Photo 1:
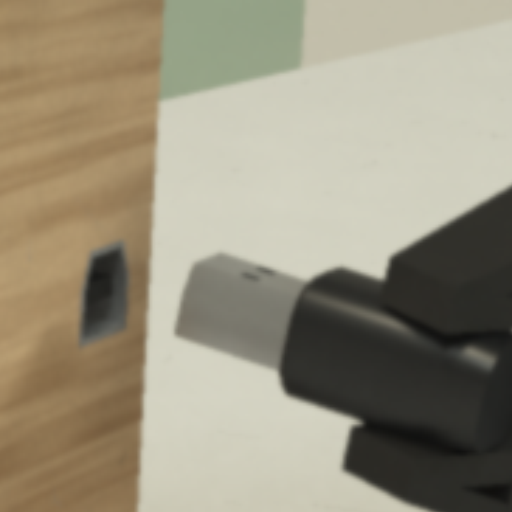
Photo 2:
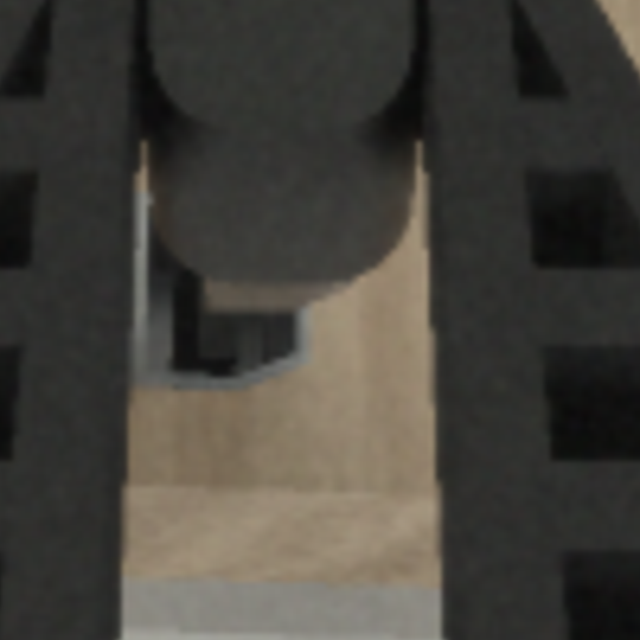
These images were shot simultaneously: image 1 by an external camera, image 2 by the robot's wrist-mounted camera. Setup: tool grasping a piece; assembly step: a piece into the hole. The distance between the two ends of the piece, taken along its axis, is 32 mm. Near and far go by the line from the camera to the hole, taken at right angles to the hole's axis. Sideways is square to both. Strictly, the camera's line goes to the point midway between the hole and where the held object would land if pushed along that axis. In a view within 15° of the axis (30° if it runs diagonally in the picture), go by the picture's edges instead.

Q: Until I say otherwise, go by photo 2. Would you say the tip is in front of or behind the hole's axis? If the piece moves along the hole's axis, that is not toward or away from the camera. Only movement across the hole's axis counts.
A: Behind
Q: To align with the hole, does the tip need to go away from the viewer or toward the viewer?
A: Toward
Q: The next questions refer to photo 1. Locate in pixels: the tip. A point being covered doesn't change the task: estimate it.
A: (198, 292)
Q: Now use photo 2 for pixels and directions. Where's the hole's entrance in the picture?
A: (221, 290)
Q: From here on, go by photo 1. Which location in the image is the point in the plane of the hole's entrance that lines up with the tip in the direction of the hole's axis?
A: (104, 277)
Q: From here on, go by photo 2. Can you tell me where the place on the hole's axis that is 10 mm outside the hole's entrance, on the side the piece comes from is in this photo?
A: (250, 235)
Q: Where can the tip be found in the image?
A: (281, 229)
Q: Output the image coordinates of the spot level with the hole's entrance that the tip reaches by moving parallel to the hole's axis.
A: (250, 286)
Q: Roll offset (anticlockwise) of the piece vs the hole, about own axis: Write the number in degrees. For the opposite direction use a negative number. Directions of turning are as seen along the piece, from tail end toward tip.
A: 0.0
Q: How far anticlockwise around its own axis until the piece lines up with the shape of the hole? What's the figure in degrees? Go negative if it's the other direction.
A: 0.0
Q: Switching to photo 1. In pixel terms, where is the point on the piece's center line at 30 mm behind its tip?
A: (483, 387)
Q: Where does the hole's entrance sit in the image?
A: (104, 292)
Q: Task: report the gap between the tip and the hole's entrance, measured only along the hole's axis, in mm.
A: 10 mm
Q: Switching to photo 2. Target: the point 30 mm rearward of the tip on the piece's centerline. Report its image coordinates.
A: (281, 17)
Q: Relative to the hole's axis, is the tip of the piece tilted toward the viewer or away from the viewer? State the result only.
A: Away
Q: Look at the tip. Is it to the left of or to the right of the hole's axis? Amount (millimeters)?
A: Right, 1 mm
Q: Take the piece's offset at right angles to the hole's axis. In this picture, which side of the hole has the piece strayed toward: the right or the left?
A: It has strayed toward the right.
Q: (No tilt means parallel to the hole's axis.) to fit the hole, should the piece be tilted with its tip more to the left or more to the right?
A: left
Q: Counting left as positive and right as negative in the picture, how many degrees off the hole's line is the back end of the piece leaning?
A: 8.0°
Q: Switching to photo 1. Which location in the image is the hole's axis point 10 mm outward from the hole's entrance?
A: (196, 306)
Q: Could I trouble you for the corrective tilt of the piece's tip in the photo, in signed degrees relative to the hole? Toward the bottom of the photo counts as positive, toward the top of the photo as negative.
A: +8.8°
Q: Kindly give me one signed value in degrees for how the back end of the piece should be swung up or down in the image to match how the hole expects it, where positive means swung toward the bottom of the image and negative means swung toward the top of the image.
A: -8.8°
